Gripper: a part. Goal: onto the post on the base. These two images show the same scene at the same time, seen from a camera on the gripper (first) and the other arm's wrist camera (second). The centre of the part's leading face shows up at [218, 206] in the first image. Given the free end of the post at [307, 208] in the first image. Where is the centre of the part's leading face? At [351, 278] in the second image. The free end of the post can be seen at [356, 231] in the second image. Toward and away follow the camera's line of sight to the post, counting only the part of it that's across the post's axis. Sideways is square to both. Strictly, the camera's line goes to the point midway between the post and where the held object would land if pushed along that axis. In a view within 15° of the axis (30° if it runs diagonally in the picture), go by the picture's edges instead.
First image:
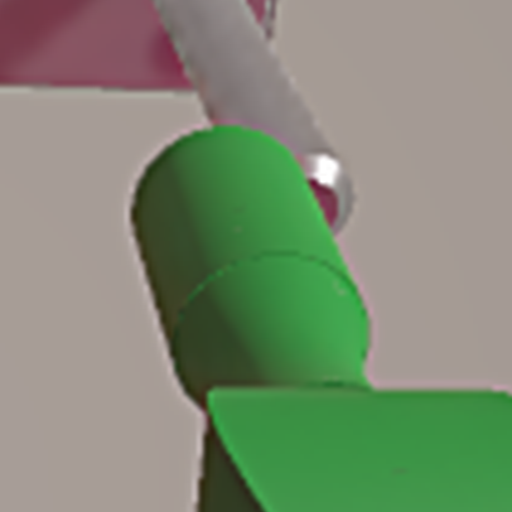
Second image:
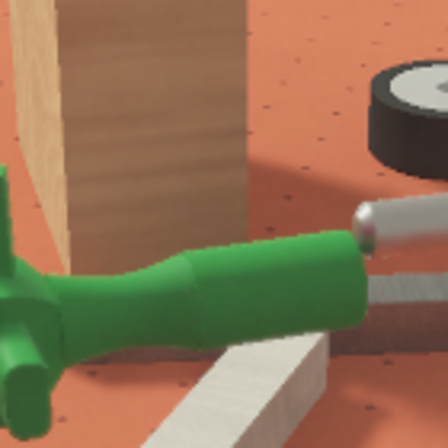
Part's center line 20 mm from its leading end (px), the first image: [279, 368]
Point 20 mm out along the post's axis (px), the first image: [385, 356]
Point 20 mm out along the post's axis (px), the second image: [161, 255]
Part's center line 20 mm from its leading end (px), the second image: [161, 306]
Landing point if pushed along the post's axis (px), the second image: [355, 277]
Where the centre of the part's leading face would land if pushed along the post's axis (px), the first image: [217, 204]
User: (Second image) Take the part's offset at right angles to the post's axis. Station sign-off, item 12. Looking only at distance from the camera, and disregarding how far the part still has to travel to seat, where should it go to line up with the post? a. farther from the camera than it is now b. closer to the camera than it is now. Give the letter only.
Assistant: b
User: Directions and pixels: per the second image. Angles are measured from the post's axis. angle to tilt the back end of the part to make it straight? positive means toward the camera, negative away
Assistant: -2°
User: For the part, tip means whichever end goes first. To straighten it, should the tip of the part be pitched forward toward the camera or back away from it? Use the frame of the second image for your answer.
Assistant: The tip should be pitched forward toward the camera.
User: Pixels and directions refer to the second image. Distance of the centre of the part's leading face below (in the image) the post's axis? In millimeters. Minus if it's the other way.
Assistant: 5
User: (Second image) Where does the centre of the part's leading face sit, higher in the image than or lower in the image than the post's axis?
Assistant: Lower
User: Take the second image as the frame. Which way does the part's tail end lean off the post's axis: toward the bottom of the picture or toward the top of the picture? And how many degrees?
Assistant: 1° down
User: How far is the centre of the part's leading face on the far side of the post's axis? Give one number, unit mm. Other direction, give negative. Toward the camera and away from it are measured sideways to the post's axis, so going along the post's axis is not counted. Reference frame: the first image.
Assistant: -3
